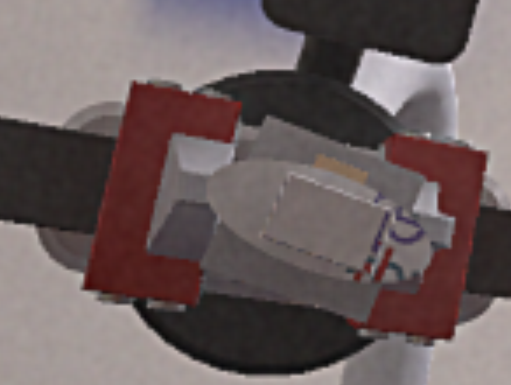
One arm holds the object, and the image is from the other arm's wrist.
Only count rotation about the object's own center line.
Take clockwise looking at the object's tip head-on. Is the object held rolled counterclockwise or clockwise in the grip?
Clockwise

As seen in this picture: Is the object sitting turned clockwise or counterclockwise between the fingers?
Clockwise

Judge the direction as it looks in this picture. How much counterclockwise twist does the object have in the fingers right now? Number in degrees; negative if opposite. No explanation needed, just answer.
-11

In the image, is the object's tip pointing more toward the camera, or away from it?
Toward
